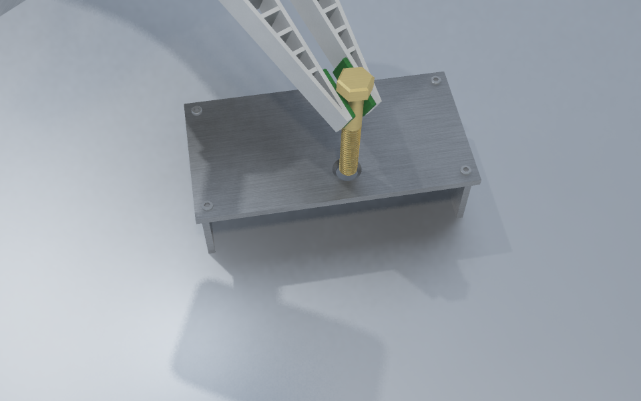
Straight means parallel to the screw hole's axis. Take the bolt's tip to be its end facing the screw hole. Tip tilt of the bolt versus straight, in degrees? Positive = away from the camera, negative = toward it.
-2°
